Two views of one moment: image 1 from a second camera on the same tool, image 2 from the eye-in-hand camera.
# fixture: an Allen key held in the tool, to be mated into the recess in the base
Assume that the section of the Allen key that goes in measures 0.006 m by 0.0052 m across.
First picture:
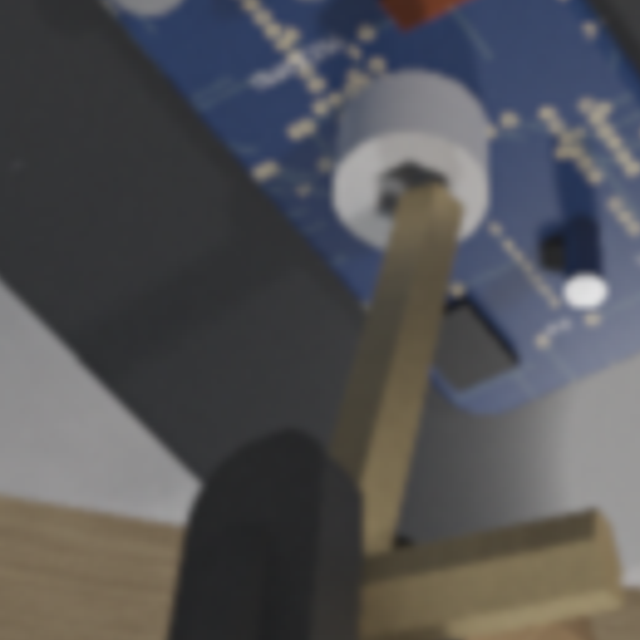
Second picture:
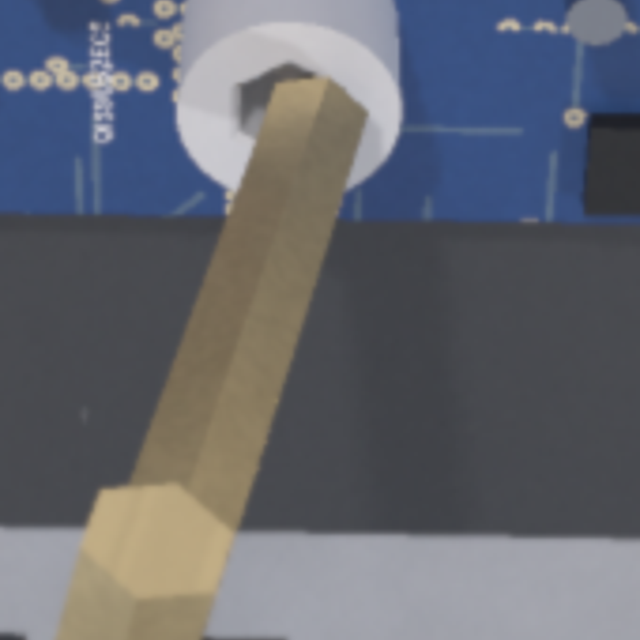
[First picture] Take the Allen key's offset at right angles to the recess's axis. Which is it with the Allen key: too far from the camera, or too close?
Too far from the camera, 0.8 mm.
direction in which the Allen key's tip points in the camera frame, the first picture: [0.12, -0.36, 0.93]
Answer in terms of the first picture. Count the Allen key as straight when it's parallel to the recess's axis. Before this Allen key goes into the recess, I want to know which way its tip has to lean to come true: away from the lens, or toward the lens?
Toward the lens
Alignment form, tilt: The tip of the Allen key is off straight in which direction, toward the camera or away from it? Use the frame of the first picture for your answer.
The tip is off straight by 10° away from the camera.
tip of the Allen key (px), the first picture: (431, 212)
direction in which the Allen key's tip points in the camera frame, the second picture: [0.22, -0.50, 0.84]
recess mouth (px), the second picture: (288, 114)
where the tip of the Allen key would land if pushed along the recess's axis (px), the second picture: (318, 100)
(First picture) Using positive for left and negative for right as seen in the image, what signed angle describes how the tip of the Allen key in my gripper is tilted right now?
-6°
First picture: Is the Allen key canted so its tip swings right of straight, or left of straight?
Right
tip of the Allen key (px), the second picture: (318, 114)
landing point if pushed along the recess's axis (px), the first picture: (431, 202)
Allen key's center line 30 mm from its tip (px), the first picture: (376, 429)
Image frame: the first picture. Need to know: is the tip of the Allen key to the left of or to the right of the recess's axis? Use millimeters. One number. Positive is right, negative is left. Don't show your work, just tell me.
1.7
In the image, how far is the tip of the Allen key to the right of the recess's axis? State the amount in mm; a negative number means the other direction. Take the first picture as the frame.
1.7
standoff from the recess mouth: 1.3 mm
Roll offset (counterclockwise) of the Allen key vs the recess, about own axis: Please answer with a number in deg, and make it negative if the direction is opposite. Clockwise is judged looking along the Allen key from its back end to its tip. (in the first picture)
-12
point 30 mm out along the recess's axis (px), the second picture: (282, 509)
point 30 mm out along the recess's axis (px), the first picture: (398, 466)
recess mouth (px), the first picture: (410, 194)
